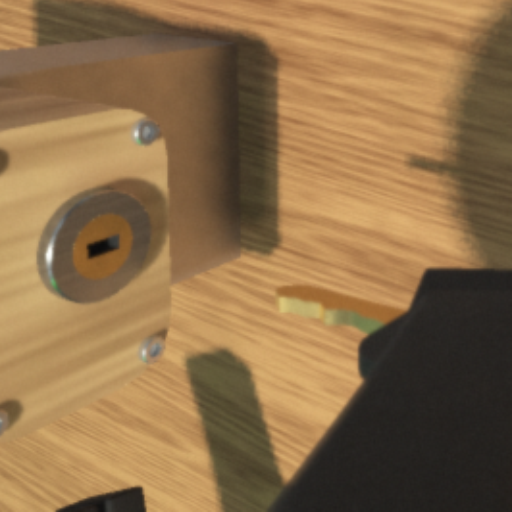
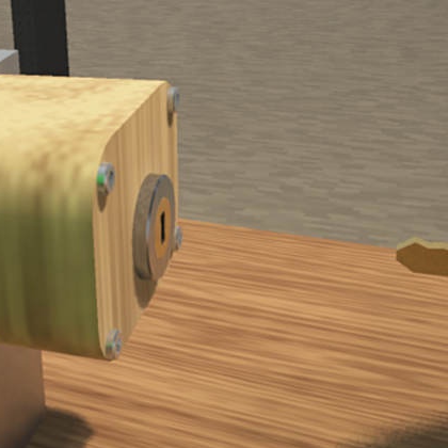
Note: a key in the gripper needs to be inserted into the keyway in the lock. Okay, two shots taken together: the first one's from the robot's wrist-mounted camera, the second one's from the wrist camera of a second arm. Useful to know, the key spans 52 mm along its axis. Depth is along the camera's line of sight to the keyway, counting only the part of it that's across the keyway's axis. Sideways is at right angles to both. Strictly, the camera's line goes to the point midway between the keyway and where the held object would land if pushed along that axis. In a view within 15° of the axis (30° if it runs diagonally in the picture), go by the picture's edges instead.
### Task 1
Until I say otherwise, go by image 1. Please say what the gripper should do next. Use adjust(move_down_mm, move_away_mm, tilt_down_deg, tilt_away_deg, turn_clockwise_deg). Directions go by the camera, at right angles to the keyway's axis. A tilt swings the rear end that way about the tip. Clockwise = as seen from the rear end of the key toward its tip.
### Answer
adjust(-0.1, 0.0, 0, 0, 0)
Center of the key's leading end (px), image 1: [279, 294]
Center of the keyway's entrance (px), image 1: [103, 246]
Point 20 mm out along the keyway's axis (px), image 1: [179, 267]
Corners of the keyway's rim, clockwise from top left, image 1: [86, 244], [119, 233], [119, 248], [87, 259]
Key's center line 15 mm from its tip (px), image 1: [350, 313]
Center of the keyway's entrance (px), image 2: [162, 227]
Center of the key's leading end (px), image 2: [396, 252]
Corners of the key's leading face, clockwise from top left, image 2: [397, 244], [396, 253], [395, 259], [396, 250]
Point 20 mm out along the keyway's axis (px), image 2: [264, 238]
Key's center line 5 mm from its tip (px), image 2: [426, 255]
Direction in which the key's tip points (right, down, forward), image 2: [-0.92, -0.07, 0.39]
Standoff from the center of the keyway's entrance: 43.4 mm
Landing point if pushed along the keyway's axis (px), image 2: [162, 227]
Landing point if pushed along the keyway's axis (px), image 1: [103, 246]
